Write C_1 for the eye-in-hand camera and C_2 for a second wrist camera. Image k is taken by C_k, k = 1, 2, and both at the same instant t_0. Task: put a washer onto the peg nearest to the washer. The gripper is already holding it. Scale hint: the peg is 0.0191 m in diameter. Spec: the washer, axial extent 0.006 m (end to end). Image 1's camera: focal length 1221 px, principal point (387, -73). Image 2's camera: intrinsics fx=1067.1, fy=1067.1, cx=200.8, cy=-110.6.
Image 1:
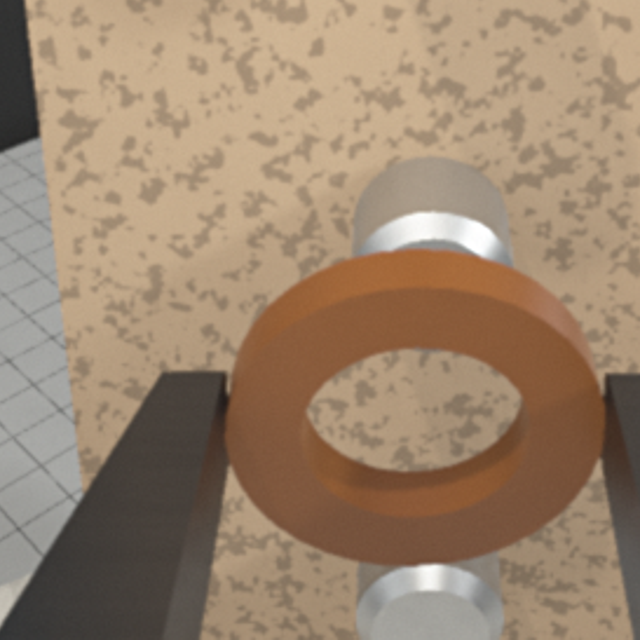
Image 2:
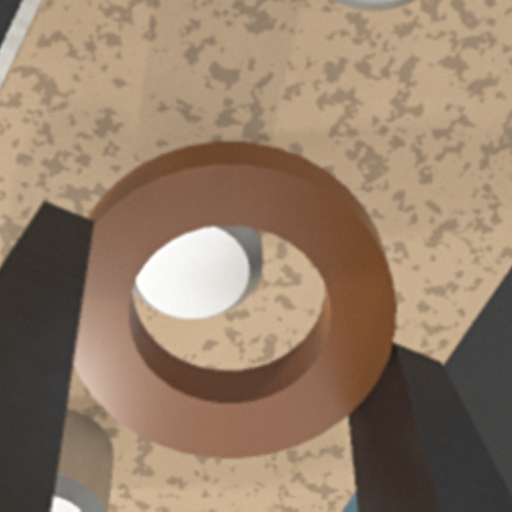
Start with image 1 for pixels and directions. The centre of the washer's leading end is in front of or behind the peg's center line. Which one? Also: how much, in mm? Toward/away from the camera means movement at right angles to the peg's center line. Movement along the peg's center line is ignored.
6.1 mm behind
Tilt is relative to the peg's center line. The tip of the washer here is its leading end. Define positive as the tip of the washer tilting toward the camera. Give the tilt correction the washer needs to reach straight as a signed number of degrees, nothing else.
-5
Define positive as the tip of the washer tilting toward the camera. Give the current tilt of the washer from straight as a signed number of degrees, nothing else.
5
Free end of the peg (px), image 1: (432, 295)
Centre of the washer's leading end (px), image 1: (413, 391)
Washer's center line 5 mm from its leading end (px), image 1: (415, 428)
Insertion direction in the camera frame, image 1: [0.01, -0.34, 0.94]
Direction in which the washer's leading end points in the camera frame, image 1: [-0.03, -0.42, 0.91]
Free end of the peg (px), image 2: (192, 271)
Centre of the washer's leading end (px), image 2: (228, 286)
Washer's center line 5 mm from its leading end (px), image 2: (229, 311)
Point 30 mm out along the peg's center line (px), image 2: (187, 459)
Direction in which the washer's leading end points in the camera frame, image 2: [0.01, -0.23, 0.97]
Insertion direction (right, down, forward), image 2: [0.01, -0.32, 0.95]
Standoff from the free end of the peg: 8.5 mm
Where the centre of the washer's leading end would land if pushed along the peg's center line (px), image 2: (227, 242)
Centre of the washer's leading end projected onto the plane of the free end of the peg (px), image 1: (413, 340)
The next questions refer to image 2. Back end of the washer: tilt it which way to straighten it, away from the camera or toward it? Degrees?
Away from the camera, 5°
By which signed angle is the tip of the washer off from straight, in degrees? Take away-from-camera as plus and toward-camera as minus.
+5°
